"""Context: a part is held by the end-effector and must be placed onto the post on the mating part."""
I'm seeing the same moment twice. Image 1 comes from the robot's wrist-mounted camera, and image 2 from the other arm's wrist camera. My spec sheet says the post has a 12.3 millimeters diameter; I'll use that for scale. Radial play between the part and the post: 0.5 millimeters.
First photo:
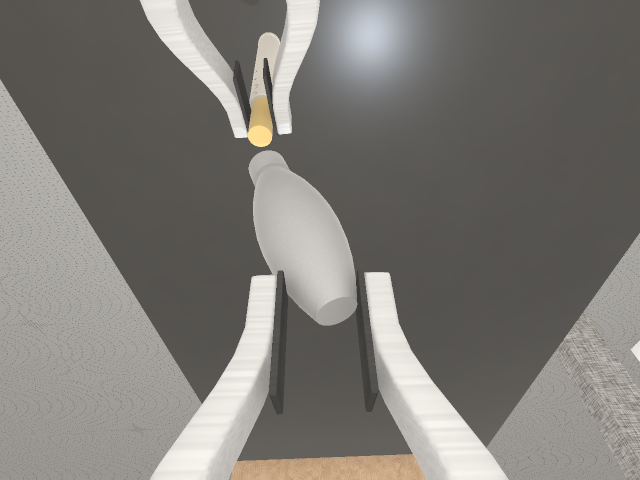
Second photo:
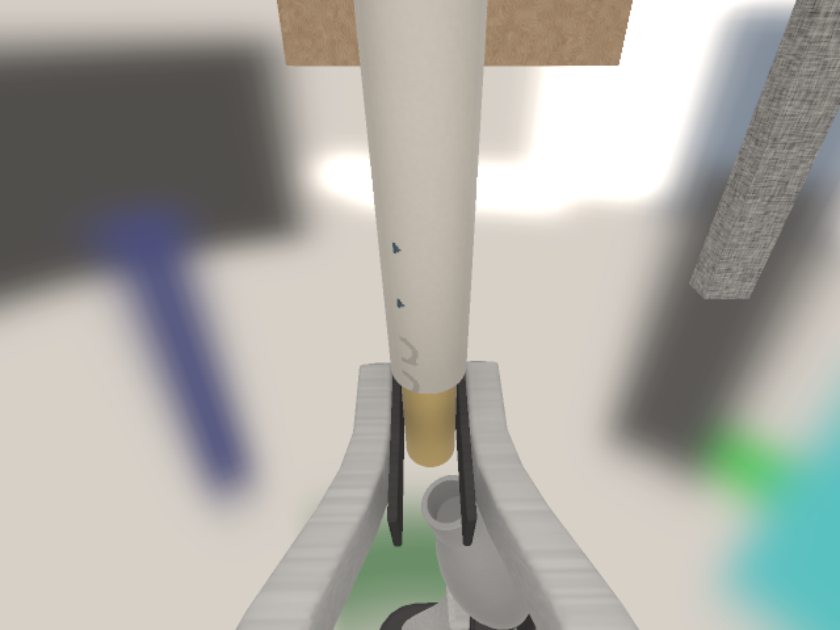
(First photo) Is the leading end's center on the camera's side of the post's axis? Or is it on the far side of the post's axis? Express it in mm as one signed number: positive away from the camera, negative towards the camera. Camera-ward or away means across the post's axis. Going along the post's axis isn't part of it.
-2.1
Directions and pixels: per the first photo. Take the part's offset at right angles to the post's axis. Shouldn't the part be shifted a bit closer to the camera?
No
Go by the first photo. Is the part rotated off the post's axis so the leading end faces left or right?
left
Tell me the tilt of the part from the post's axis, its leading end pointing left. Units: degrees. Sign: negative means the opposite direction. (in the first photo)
16
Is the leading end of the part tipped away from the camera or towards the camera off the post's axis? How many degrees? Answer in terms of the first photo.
away, 7 degrees
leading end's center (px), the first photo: (267, 167)
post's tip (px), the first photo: (260, 136)
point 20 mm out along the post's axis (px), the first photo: (257, 159)
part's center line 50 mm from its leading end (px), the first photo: (301, 237)
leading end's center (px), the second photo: (448, 500)
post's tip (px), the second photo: (430, 445)
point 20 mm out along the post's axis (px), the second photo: (431, 485)
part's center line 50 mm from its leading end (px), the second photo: (489, 571)
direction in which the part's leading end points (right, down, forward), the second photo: [-0.33, -0.74, -0.59]
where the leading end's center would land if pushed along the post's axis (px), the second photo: (449, 448)
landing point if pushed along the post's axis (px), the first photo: (269, 134)
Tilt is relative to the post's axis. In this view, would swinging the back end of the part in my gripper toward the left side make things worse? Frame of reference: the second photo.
No
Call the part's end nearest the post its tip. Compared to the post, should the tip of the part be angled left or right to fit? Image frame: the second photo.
Right.
